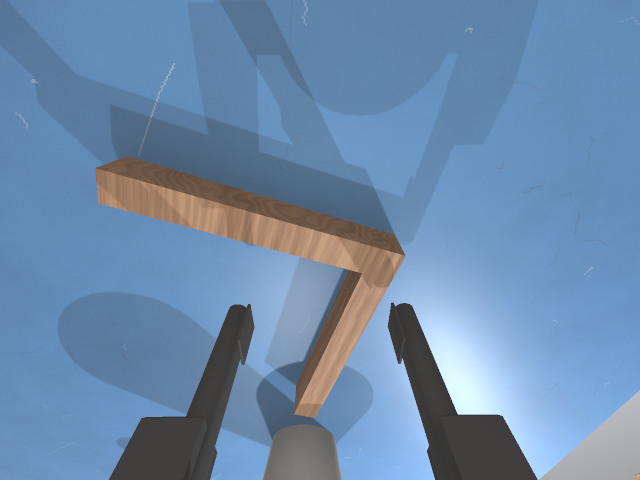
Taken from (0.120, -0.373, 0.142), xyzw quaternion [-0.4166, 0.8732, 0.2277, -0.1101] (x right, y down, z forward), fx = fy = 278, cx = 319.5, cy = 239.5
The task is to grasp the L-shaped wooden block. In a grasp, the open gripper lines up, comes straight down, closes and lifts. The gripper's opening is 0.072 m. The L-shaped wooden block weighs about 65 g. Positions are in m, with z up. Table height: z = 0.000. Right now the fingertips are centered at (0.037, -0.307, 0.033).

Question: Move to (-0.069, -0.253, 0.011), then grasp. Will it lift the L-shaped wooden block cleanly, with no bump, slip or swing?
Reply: No.

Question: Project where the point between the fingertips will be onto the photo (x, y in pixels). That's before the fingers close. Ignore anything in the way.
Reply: (350, 402)
